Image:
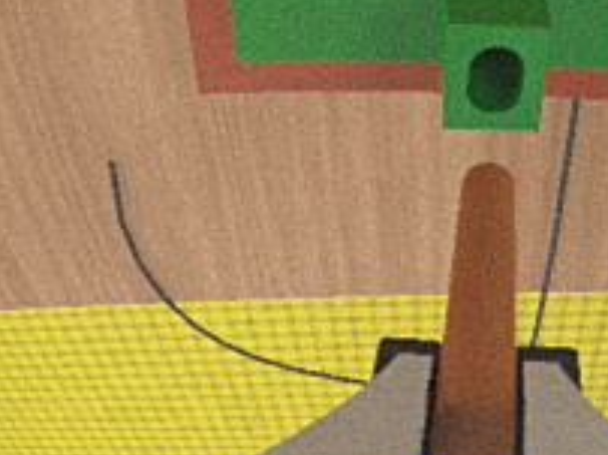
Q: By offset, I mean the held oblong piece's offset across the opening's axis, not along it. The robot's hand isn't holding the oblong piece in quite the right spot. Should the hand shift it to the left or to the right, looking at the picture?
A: It should shift it to the right.

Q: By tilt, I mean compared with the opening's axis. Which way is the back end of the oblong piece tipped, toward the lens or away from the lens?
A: Toward the lens

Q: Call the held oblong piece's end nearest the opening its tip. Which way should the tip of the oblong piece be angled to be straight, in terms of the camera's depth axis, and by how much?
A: Toward the camera, 14°

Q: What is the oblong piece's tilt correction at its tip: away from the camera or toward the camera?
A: The tip needs 14° toward the camera.

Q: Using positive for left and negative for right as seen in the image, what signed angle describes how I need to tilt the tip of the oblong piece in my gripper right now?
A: 3°

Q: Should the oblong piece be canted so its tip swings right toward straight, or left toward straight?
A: Left

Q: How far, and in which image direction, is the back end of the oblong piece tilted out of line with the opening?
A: 3° to the left

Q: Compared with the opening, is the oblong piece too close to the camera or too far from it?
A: Too far

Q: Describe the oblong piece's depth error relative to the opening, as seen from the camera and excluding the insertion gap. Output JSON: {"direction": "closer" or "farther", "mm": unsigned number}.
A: {"direction": "farther", "mm": 3.6}
